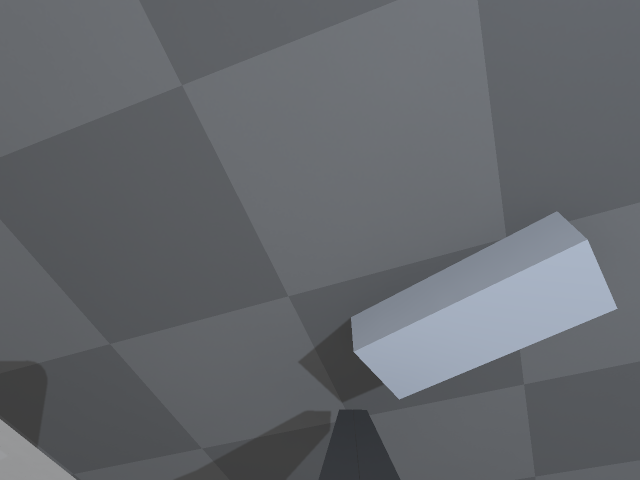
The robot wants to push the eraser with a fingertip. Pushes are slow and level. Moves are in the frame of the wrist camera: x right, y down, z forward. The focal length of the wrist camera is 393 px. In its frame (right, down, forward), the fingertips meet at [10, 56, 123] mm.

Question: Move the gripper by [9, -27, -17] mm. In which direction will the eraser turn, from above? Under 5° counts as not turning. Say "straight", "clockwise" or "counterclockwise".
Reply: clockwise

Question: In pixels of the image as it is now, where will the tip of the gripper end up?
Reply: [388, 345]

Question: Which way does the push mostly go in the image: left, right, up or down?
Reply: up

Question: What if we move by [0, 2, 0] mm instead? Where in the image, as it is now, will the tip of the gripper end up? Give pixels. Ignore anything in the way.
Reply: [351, 426]

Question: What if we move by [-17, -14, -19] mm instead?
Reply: [292, 399]
